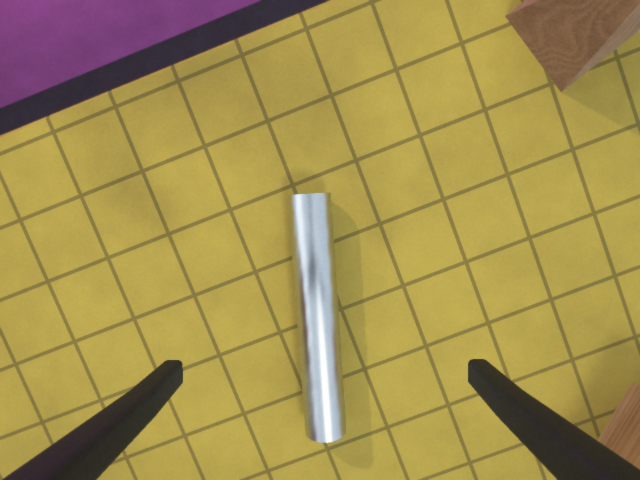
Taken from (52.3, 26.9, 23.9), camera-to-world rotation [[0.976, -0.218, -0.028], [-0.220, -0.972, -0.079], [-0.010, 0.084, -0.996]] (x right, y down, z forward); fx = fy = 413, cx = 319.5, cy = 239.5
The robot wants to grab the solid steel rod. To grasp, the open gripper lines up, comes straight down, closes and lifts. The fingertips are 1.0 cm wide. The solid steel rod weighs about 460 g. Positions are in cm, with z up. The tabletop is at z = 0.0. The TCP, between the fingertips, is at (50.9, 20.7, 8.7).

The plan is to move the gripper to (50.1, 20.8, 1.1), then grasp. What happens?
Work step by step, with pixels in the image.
Open fingertips: (214, 319) and (405, 319)
Their height above the table: 1.1 cm
Way in: clear.
The fingers overlap it by 1.3 cm from their tips.
Width at the pads: 2.3 cm
Once gripped, the pads press on it head-on.
Weight: about 460 g
Center of mass: (317, 315), 0.3 cm horizontally from the middle of where it's gripped
The pads can hold that.
Answer: It's held firmly, and lifts cleanly.

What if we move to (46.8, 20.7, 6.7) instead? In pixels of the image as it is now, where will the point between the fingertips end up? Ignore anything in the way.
(231, 373)

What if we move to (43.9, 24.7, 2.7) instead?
(175, 282)

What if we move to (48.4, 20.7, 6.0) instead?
(270, 359)

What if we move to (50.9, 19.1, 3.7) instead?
(331, 362)

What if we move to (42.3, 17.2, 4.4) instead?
(169, 441)

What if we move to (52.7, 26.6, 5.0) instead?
(333, 209)

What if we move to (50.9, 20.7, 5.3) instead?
(322, 342)

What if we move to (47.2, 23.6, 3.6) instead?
(238, 291)
